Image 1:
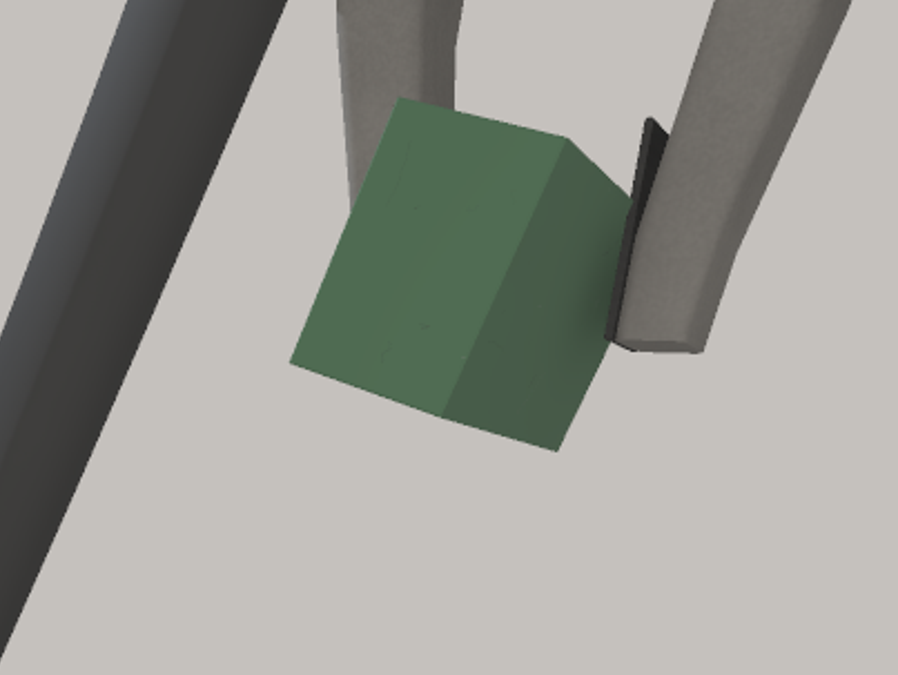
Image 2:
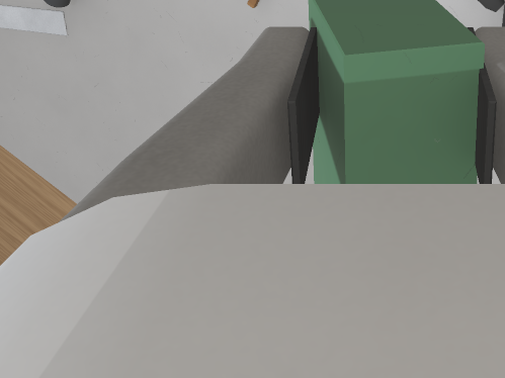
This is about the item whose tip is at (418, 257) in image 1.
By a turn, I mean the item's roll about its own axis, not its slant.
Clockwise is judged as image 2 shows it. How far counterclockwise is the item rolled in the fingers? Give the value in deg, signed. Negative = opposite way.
+15.5

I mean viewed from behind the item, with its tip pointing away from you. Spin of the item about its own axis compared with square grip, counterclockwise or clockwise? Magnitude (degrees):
counterclockwise, 15.5°

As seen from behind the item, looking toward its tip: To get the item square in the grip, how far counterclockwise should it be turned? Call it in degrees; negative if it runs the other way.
-15.5

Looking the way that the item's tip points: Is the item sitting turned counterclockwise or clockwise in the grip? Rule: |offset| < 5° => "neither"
counterclockwise
